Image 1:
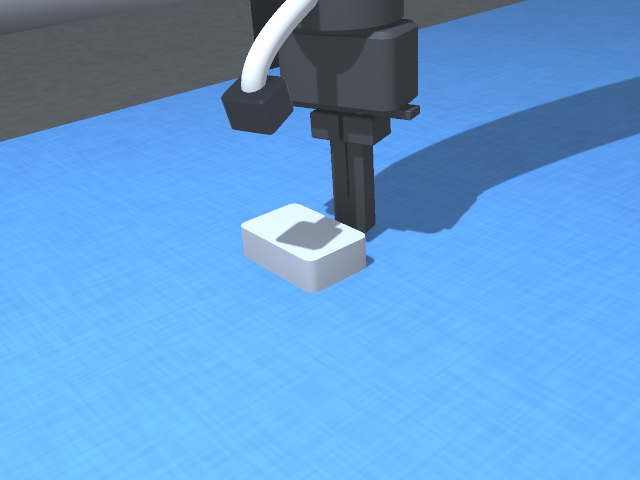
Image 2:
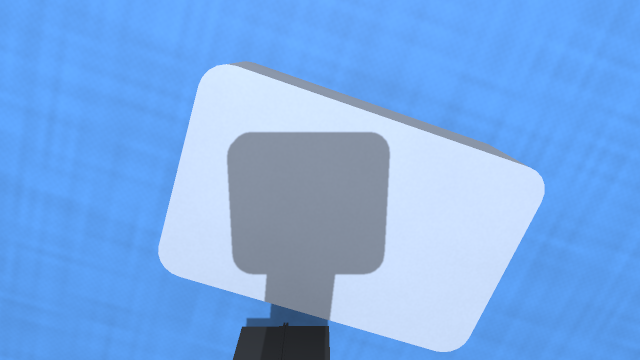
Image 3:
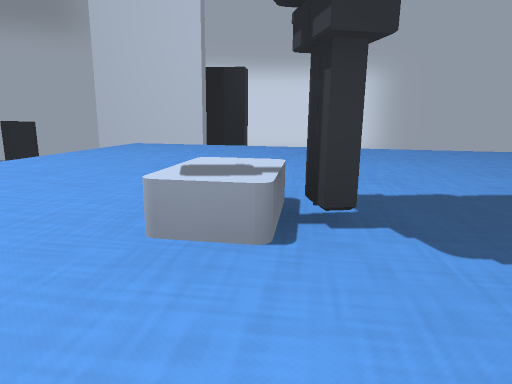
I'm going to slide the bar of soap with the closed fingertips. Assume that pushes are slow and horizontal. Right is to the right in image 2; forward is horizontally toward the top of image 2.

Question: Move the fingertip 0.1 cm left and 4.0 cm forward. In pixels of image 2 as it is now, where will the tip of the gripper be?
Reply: (280, 218)

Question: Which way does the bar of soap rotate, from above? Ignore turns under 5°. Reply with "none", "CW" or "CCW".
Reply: CW
